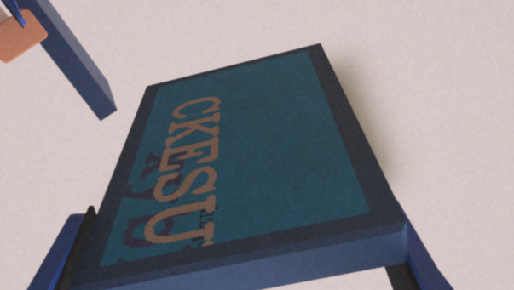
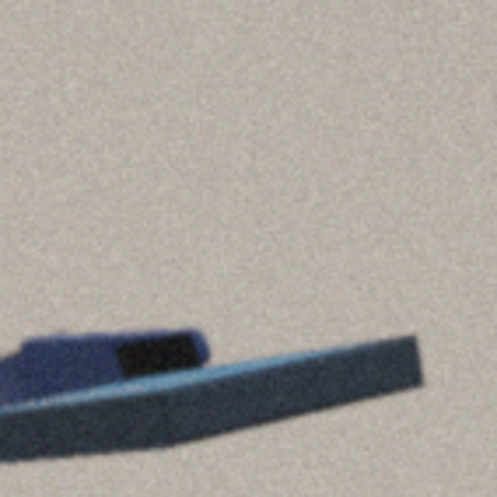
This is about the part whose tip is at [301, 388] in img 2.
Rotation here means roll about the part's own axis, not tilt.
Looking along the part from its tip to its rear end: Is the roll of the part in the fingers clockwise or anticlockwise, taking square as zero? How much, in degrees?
12° clockwise
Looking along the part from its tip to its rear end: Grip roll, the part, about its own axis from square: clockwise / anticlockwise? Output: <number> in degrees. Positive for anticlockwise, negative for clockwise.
-12
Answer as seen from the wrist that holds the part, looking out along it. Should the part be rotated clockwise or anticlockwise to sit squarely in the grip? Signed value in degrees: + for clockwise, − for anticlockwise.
12
